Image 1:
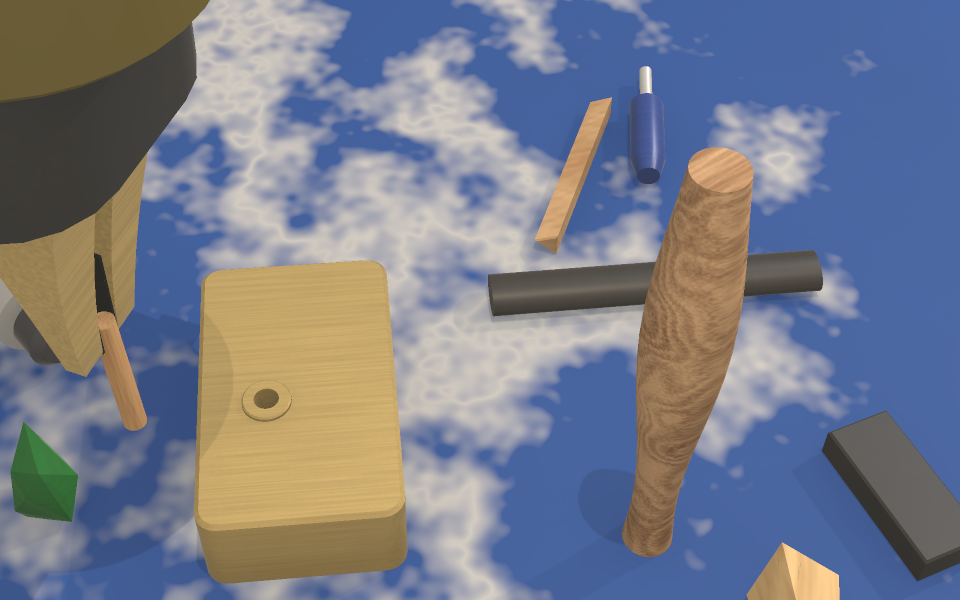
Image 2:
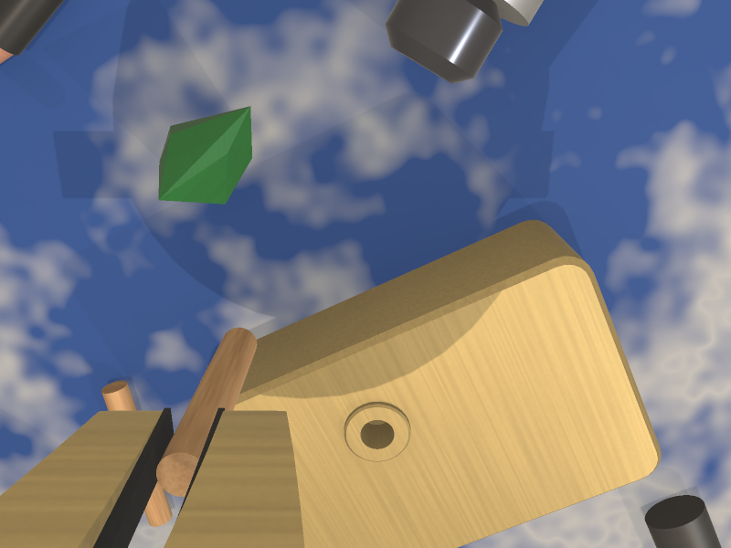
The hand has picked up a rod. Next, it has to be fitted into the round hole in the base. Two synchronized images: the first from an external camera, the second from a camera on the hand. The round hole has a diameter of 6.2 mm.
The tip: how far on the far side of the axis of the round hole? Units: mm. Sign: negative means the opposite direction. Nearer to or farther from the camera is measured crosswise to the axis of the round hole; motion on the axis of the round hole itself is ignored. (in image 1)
-4.5
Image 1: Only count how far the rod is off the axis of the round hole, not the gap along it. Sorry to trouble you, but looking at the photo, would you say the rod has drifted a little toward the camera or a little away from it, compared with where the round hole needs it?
toward
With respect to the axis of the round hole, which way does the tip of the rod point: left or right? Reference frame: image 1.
right
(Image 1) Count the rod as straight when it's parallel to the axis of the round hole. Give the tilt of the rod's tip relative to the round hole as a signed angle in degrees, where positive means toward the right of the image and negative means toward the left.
+2°
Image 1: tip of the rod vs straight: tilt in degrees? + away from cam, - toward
-2°
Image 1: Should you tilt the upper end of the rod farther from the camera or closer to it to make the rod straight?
closer
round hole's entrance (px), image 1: [266, 398]
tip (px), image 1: [135, 421]
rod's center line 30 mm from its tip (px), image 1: [107, 337]
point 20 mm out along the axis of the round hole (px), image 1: [257, 347]
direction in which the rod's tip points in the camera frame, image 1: [0.02, 0.67, 0.74]
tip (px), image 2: [239, 343]
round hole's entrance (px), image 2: [377, 434]
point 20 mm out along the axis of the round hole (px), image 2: [379, 508]
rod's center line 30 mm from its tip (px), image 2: [194, 446]
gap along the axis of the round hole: 8.5 mm
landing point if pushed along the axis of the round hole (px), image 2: [248, 321]
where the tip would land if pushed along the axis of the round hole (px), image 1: [141, 442]
